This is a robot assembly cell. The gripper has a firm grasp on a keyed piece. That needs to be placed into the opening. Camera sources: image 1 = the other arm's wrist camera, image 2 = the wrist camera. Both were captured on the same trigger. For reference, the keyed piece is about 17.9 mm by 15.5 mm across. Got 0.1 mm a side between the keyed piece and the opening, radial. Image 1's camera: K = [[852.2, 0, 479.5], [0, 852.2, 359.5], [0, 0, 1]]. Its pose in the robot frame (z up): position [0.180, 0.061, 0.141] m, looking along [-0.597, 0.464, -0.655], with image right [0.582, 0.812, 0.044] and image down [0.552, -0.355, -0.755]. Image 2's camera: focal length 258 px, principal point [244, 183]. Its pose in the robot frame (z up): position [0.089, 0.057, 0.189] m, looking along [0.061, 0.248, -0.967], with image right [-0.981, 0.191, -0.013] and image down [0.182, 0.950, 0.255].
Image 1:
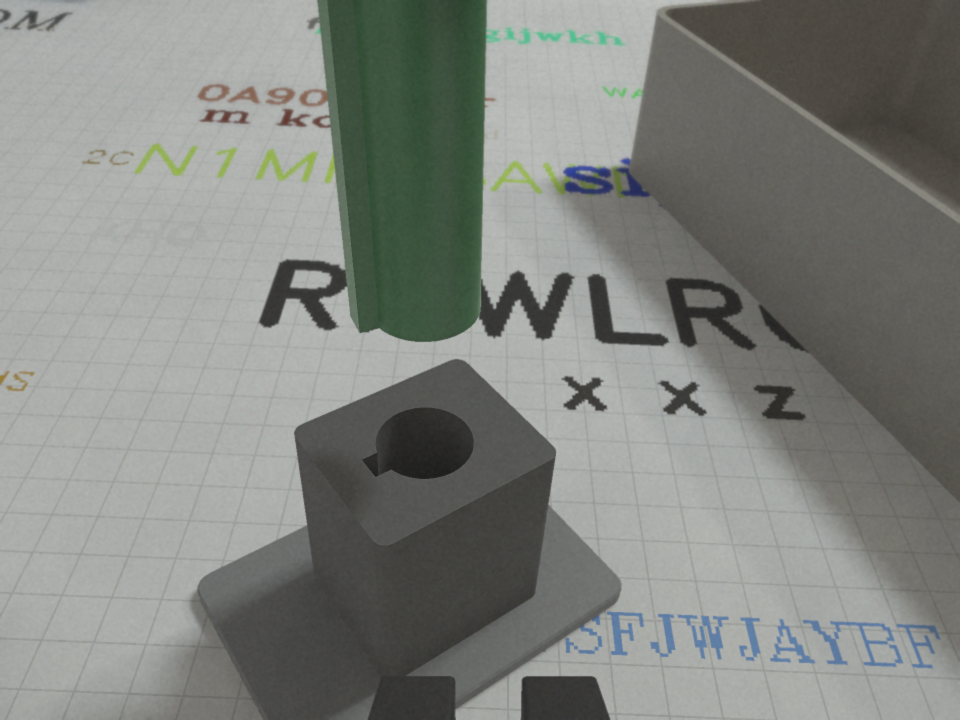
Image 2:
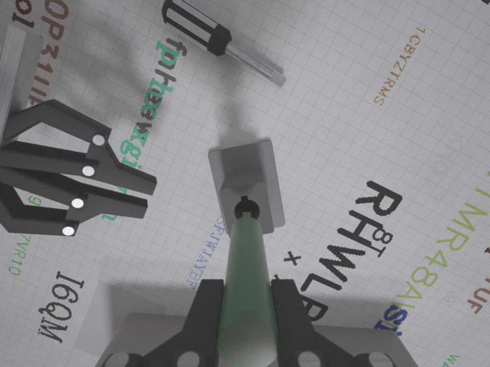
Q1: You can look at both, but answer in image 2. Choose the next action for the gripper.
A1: Turn the keyed piece 11 deg counterclockwise, as seen from its rear end. Then guide it straight in.
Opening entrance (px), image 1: [424, 441]
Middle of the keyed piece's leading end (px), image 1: [425, 306]
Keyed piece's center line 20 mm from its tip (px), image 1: [421, 177]
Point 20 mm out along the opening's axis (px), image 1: [425, 345]
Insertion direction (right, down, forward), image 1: [-0.04, 0.75, 0.65]
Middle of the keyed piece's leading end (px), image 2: [246, 231]
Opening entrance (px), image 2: [247, 211]
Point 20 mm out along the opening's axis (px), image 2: [246, 225]
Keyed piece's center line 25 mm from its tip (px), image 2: [247, 256]
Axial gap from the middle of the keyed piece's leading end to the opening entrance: 27.2 mm
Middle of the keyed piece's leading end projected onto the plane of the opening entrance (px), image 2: [246, 211]
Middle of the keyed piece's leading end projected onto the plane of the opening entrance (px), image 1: [424, 442]
